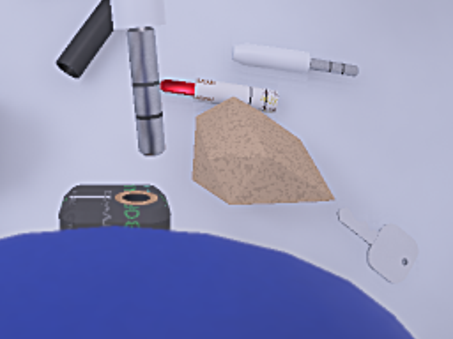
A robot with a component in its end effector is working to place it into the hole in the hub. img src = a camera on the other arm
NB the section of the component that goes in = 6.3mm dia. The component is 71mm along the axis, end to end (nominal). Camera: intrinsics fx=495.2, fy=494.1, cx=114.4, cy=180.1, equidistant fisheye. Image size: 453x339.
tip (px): (152, 153)
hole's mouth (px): (136, 197)
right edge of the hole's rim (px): (150, 197)
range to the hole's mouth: 11.8 cm
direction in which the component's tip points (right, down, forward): [0.11, 0.94, 0.33]
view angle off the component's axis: 73°
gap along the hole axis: 10.4 mm
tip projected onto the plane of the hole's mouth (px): (151, 195)
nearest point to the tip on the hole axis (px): (136, 155)

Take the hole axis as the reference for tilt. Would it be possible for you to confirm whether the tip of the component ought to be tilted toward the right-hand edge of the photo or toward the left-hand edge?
It ought to be tilted toward the left-hand edge.

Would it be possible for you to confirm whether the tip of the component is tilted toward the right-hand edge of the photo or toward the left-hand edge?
It is tilted toward the right-hand edge.
